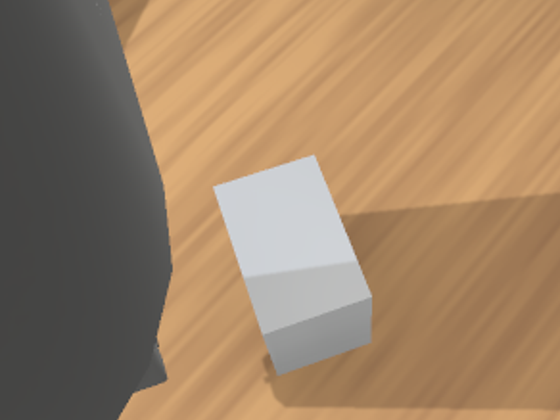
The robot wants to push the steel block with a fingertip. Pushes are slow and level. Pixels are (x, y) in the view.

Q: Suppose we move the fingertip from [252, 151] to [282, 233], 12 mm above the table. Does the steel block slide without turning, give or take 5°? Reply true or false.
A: true

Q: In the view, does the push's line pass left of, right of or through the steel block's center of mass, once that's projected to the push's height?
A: Through it

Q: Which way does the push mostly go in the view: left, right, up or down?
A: down
